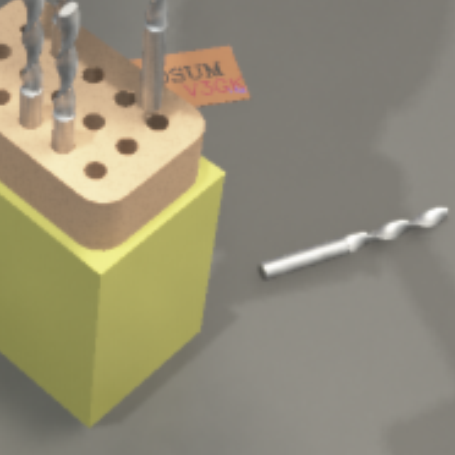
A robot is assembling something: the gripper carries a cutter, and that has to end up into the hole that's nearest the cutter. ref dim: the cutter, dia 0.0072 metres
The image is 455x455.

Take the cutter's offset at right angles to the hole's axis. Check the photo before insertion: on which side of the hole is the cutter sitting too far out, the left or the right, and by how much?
The left, 2.9 mm
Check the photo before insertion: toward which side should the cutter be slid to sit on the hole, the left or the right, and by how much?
The right, 2.9 mm
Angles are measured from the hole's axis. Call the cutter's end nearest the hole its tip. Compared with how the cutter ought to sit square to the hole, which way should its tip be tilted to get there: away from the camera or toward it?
Away from the camera
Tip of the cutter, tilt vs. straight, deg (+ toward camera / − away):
2.2°
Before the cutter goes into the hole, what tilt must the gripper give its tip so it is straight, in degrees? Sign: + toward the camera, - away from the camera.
-2.2°
